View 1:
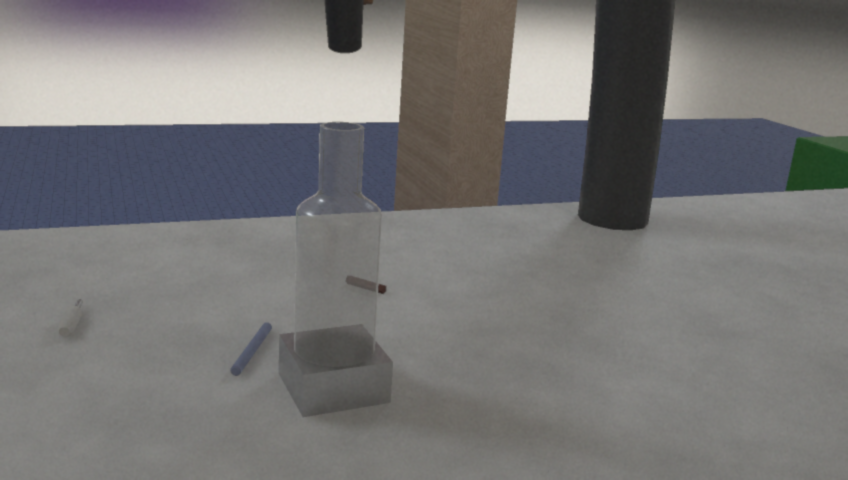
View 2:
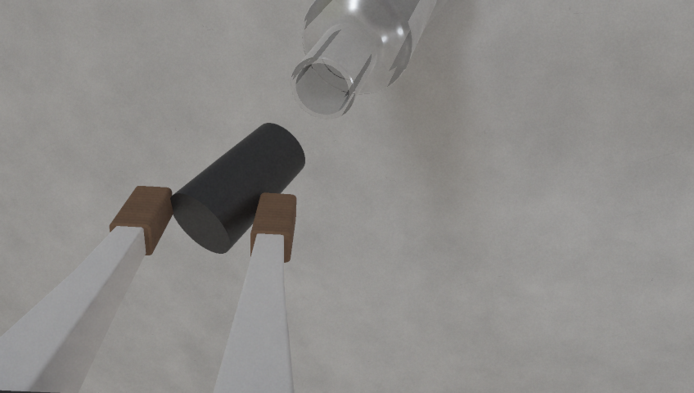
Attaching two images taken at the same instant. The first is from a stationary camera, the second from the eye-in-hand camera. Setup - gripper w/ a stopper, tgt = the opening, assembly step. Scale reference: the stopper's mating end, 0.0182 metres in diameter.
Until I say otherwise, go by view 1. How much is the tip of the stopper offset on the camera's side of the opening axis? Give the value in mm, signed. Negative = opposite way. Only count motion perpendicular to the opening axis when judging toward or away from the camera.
-0.1
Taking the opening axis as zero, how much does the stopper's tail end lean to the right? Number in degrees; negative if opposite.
-3
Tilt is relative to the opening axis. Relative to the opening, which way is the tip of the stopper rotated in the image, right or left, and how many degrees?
Right, 3 degrees
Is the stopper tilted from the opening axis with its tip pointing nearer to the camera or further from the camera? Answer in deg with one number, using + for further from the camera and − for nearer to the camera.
20
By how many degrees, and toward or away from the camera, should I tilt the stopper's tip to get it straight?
20 degrees, toward the camera.
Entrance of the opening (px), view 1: (342, 126)
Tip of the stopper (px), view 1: (344, 45)
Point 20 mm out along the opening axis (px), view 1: (343, 86)
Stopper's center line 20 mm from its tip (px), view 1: (344, 7)
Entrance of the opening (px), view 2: (322, 89)
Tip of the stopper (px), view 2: (280, 148)
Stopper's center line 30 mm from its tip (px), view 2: (209, 215)
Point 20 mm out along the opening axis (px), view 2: (303, 116)
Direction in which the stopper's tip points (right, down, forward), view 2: [0.53, -0.61, 0.59]
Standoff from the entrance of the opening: 40.3 mm
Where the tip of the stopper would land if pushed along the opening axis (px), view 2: (322, 89)
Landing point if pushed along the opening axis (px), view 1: (342, 125)
